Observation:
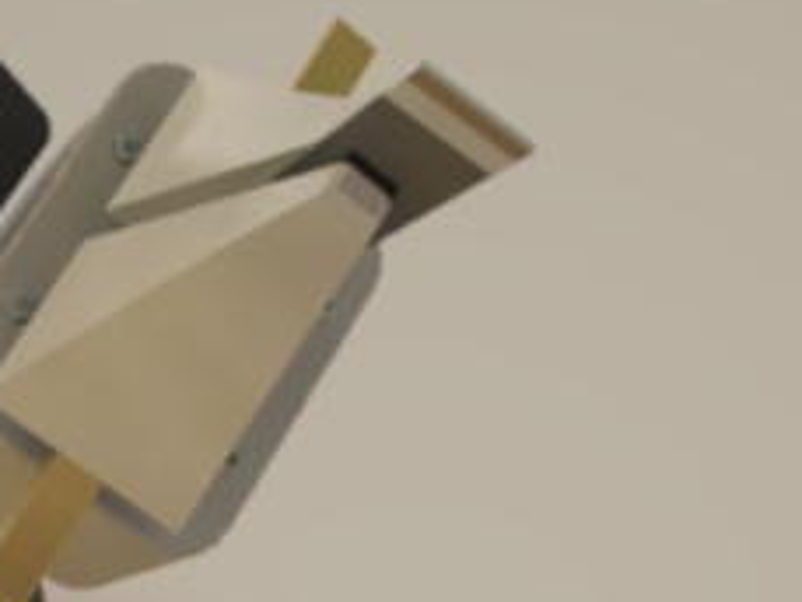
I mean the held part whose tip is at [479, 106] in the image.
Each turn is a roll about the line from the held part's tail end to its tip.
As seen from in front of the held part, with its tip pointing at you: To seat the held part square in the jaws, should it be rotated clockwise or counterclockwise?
Clockwise

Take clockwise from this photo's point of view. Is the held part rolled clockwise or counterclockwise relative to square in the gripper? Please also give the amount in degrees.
Counterclockwise, 4.8°

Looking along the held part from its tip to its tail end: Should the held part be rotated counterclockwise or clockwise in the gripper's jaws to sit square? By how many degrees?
Clockwise, 4.8°
